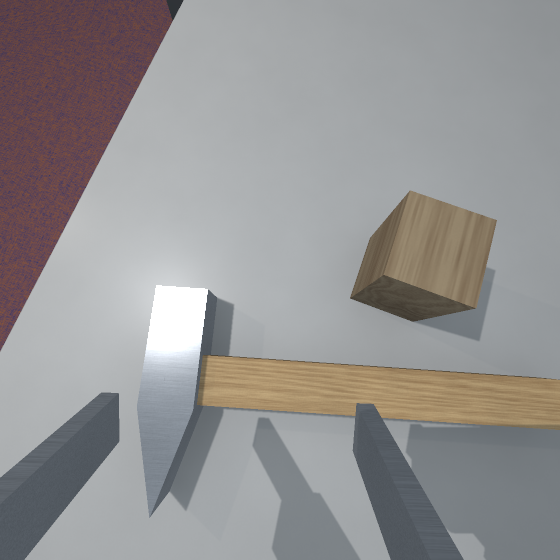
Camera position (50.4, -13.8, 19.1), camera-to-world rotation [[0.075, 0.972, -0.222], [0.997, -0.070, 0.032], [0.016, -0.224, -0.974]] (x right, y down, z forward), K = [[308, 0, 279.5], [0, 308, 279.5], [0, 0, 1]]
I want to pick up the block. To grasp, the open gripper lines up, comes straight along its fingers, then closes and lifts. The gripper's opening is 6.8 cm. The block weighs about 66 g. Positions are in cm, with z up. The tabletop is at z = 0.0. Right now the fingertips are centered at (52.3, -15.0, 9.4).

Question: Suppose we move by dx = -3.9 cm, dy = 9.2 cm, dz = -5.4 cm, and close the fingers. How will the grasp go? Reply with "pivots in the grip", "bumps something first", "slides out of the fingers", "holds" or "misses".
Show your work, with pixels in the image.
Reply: Open fingertips: (364, 294) and (499, 300)
Their height above the table: 4.0 cm
Way in: clear.
The fingers overlap it by 2.3 cm from their tips.
Width at the pads: 4.2 cm
Once gripped, the pads press on it about 5° from head-on.
Weight: about 66 g
Center of mass: (411, 265)
The pads can hold that.
Answer: holds
